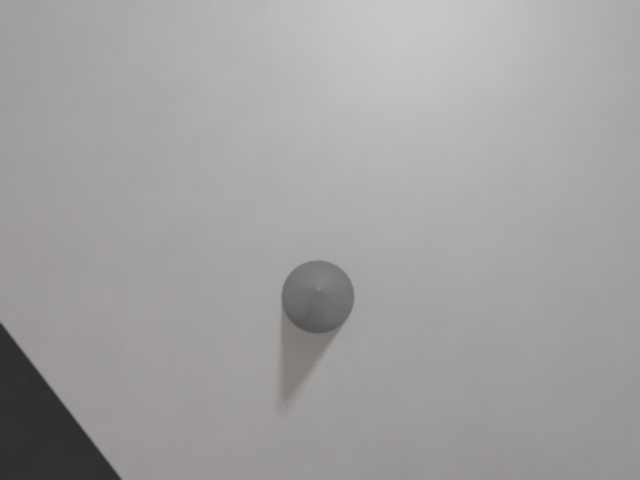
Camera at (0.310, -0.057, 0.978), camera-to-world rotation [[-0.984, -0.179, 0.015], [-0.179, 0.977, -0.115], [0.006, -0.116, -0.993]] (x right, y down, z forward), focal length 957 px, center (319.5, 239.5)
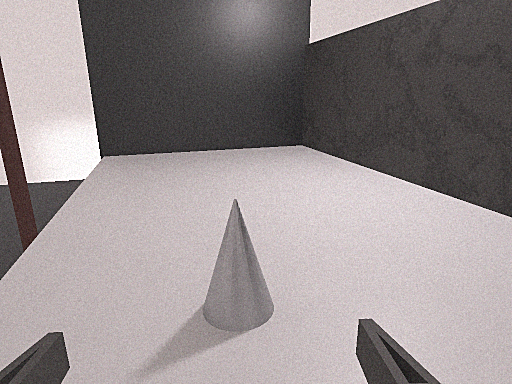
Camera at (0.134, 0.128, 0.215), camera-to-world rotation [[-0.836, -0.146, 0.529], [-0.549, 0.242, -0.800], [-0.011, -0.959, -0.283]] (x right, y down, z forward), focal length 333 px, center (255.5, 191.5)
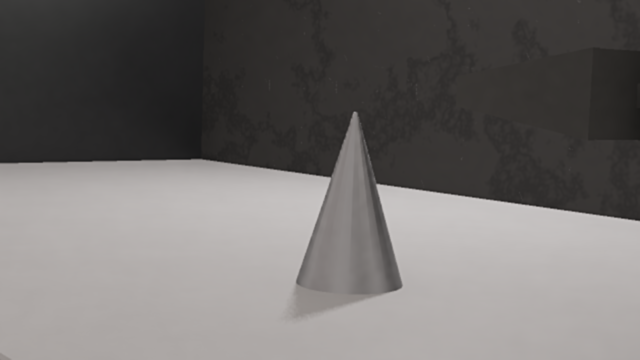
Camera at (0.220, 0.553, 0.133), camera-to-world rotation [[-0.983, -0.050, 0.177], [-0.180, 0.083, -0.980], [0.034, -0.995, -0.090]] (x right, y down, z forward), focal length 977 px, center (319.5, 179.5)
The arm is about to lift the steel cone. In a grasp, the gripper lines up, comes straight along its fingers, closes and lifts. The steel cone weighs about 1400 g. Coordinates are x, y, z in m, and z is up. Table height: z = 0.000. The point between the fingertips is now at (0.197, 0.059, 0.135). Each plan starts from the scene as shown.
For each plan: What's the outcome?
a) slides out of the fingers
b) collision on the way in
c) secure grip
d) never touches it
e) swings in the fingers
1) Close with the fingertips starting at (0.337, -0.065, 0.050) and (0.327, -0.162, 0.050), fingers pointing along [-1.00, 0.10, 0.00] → a
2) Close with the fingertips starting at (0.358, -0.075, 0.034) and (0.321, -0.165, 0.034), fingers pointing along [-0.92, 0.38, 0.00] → a
